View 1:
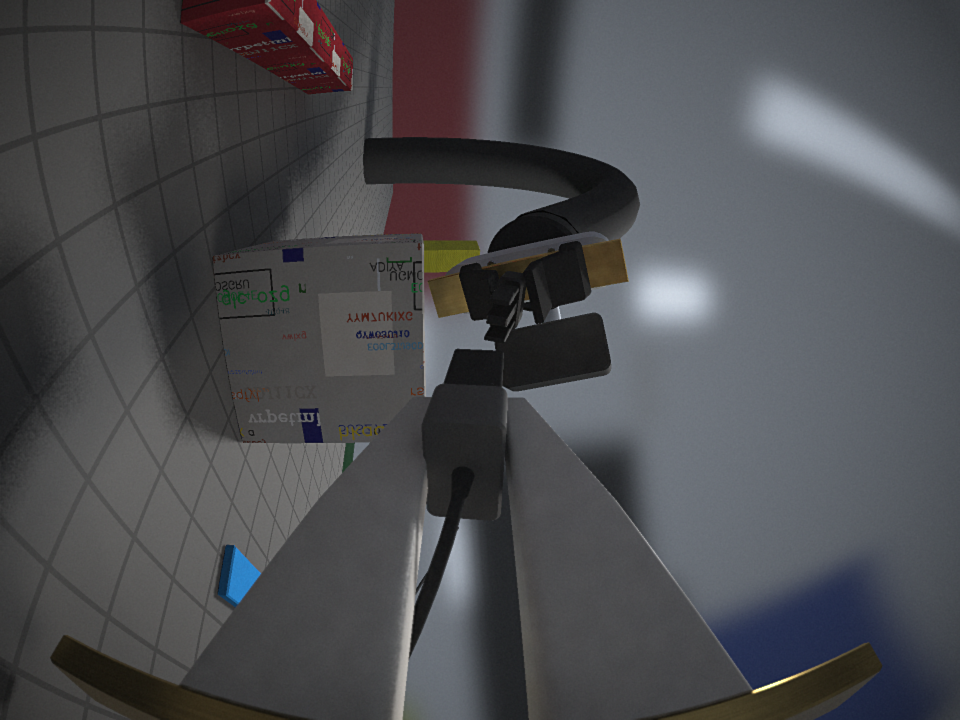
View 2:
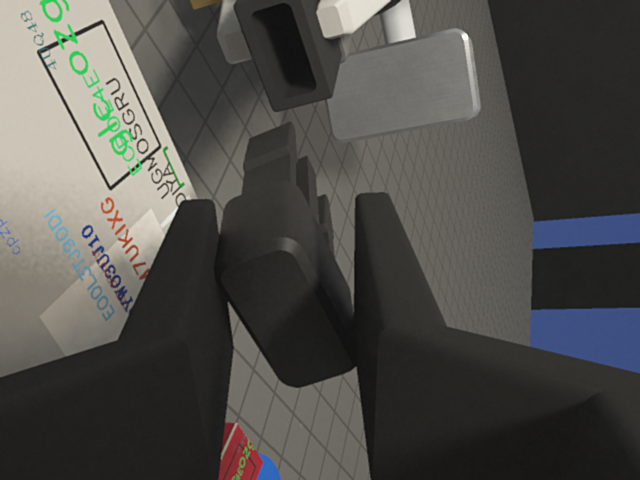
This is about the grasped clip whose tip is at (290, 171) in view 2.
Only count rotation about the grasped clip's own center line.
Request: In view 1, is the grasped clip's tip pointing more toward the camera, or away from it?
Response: Toward

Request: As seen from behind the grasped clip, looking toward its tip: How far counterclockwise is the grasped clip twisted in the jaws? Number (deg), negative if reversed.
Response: 21

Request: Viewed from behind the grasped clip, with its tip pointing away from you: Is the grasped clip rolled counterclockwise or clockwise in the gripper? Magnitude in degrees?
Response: Counterclockwise, 21 degrees

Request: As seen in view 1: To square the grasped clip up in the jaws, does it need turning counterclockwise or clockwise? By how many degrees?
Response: Counterclockwise, 21 degrees
